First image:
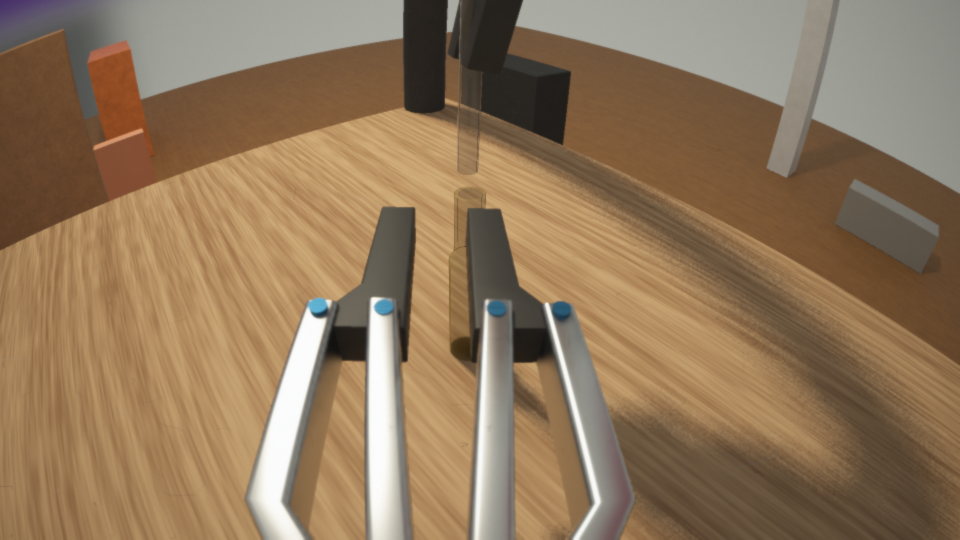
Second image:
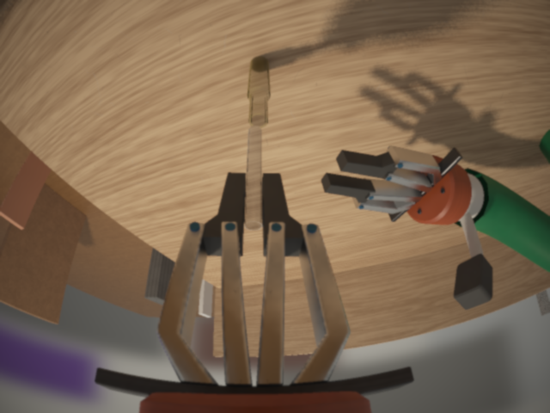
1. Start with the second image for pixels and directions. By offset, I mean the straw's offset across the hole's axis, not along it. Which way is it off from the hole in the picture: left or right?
Left
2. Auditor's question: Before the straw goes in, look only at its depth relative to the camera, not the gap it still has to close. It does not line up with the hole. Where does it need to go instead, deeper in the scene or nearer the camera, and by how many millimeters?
Nearer the camera, 0.7 mm
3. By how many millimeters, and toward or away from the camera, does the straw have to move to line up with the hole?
0.7 mm toward the camera.
